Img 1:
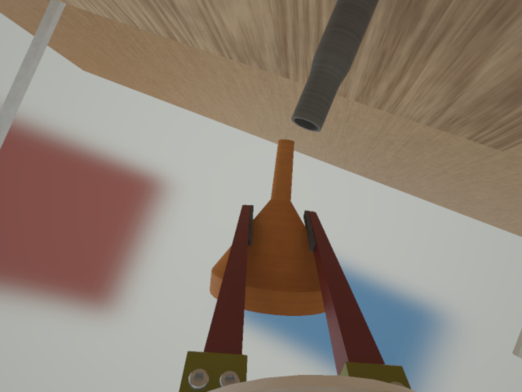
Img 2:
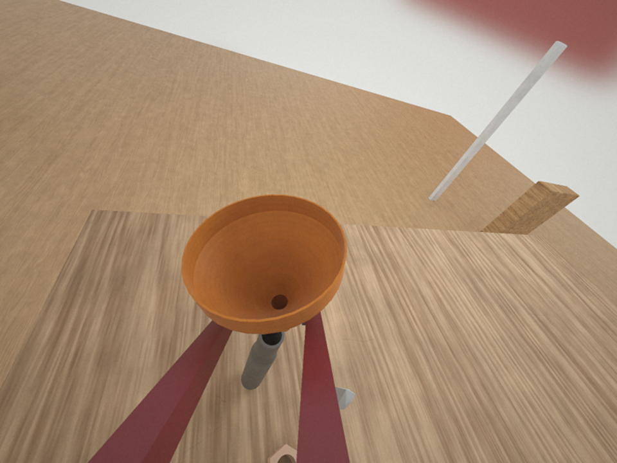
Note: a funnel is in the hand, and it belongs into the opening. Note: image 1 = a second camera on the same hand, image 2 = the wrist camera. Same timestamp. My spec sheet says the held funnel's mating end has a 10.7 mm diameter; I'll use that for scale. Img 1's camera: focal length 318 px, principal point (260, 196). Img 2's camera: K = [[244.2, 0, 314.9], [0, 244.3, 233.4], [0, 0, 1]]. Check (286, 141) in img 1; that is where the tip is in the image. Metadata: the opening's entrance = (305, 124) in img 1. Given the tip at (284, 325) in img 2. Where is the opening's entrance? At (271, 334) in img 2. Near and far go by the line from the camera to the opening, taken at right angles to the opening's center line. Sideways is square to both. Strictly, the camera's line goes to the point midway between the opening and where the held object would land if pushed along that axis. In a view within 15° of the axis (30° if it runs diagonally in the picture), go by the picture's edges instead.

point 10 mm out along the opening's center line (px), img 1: (298, 142)
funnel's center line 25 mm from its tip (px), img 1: (281, 188)
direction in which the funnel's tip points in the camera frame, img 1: [0.10, -1.00, 0.03]
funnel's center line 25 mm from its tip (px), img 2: (280, 307)
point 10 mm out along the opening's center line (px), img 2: (274, 329)
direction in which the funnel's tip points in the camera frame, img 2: [0.00, 0.68, 0.73]
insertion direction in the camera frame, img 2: [-0.30, 0.66, 0.69]
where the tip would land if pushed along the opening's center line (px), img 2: (281, 332)
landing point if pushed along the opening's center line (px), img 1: (294, 121)
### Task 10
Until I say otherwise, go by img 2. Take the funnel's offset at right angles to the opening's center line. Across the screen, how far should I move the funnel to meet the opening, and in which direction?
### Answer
5 mm to the left
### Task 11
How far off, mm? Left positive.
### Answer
-5 mm
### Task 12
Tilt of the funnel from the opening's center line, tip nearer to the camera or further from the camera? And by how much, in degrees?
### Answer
6.7 degrees further
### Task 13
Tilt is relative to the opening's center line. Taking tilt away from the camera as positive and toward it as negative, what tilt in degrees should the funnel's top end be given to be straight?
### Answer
+6.7°
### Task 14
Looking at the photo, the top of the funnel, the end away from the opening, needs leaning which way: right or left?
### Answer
right
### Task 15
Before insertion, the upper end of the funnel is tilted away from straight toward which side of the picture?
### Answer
Left
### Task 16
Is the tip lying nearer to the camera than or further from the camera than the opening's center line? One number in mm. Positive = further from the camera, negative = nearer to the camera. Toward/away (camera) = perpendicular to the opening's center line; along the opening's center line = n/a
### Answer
5
